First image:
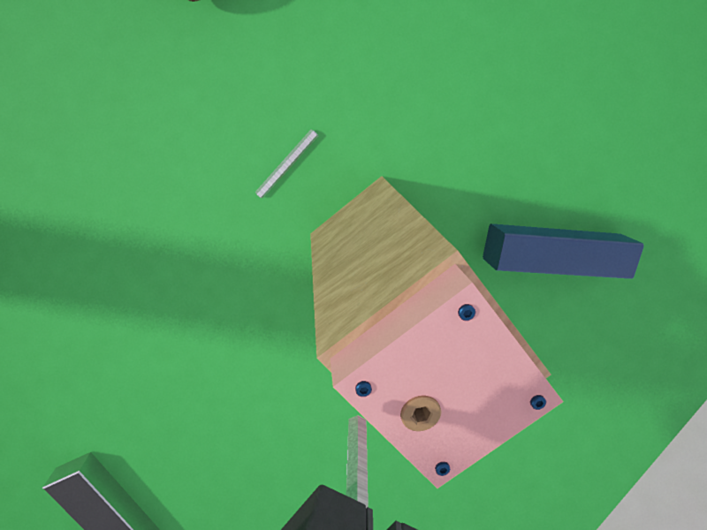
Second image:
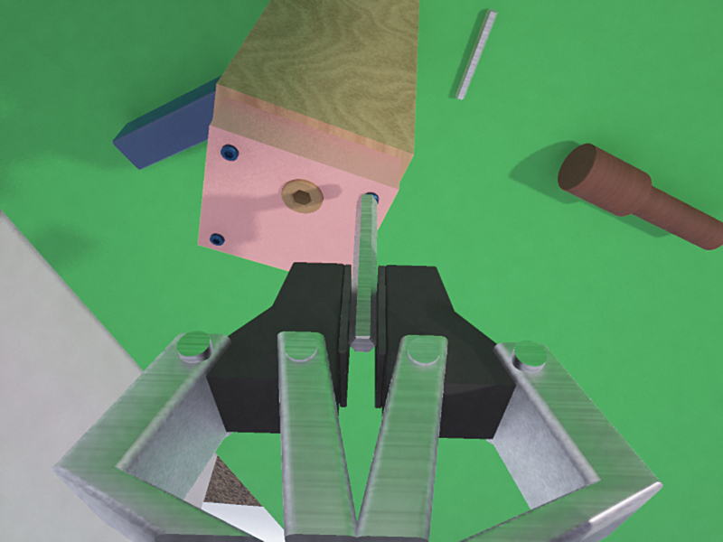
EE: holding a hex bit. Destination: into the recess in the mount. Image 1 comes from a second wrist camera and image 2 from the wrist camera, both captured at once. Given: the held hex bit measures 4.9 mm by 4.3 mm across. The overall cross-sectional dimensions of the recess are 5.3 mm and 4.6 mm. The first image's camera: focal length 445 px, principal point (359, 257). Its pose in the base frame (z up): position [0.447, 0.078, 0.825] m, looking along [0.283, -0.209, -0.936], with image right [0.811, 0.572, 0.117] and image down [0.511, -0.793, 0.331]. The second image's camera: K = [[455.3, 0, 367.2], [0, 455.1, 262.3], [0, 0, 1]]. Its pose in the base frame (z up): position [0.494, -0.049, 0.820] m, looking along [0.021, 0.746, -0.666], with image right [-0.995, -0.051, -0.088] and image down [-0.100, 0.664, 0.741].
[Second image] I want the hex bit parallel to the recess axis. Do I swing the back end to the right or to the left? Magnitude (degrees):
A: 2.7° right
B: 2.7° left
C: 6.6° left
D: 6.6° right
B

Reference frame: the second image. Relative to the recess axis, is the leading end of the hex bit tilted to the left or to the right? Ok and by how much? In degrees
2.7° left

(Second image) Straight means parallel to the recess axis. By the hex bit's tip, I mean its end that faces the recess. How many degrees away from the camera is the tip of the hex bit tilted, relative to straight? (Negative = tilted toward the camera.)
6.8°

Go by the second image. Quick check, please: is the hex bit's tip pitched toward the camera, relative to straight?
No

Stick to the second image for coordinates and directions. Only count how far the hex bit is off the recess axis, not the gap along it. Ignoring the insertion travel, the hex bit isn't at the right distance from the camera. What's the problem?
It's too close to the camera.

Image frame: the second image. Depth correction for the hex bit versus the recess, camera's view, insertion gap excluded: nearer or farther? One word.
farther

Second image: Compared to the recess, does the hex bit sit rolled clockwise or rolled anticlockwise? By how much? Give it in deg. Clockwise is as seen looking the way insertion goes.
18.3° anticlockwise
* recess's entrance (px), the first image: (421, 415)
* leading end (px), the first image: (357, 422)
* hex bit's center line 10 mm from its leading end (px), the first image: (357, 454)
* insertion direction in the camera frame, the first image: [-0.12, -0.33, 0.94]
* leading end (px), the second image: (366, 201)
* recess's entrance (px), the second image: (301, 198)
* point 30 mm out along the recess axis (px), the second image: (276, 288)
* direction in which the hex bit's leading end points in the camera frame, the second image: [0.02, -0.67, 0.74]
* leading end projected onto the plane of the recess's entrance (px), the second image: (369, 185)
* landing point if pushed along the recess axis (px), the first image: (354, 406)

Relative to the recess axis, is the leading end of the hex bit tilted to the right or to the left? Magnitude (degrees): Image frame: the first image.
7.2° right

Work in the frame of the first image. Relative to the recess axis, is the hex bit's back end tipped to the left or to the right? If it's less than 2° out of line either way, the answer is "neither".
left
